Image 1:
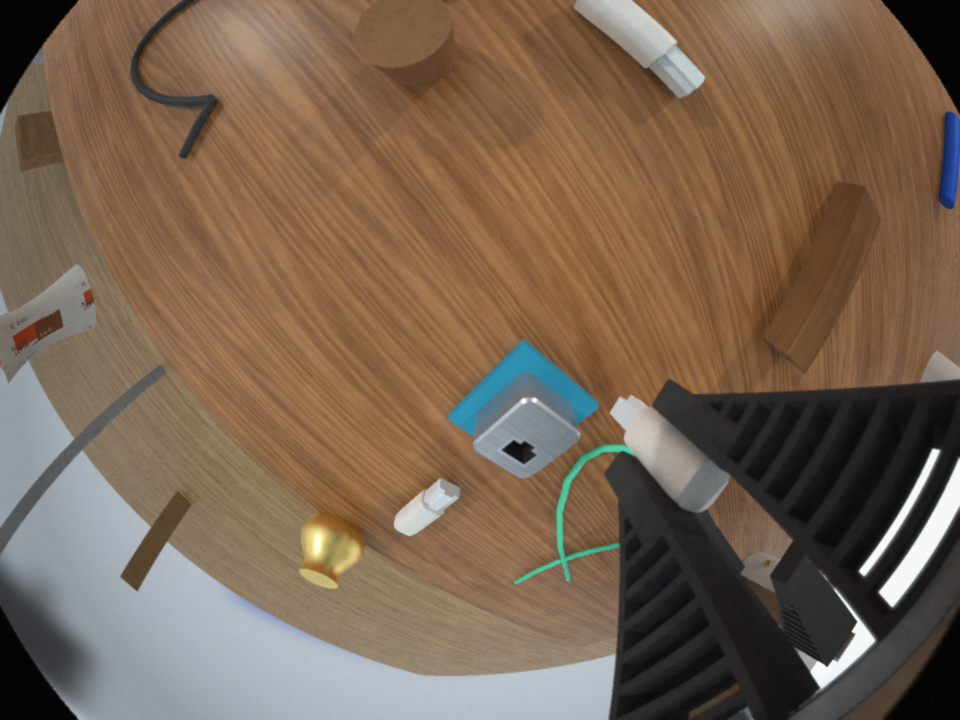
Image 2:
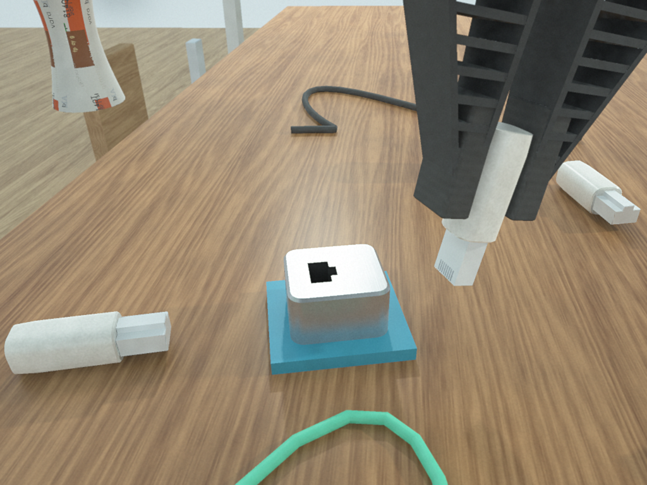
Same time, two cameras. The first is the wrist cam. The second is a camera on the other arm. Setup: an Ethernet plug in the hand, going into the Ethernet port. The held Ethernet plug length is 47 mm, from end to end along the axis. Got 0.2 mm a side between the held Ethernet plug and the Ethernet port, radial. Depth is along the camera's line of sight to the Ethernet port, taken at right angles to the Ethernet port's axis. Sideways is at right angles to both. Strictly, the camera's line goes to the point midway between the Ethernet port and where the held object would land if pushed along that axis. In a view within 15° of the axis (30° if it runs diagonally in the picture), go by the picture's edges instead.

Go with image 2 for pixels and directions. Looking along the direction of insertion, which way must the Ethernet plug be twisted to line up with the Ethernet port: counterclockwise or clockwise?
clockwise
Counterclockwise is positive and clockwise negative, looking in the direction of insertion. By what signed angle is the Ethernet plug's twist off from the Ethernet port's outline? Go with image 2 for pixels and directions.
+12°
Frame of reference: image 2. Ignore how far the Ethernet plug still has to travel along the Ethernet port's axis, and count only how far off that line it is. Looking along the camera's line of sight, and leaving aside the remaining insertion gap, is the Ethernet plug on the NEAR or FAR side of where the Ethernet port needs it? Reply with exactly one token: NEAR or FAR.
NEAR
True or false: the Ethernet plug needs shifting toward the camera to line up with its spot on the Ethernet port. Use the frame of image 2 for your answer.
False
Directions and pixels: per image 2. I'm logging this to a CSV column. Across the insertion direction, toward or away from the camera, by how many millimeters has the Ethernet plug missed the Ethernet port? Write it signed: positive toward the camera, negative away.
3
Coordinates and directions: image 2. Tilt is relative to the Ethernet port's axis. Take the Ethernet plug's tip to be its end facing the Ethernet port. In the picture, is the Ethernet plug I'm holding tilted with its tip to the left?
Yes
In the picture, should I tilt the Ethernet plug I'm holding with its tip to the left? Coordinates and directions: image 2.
No
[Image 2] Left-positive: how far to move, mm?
42 mm
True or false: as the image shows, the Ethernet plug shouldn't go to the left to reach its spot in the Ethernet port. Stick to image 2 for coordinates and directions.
False
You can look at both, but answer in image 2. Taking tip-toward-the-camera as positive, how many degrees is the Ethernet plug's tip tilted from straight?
8 degrees
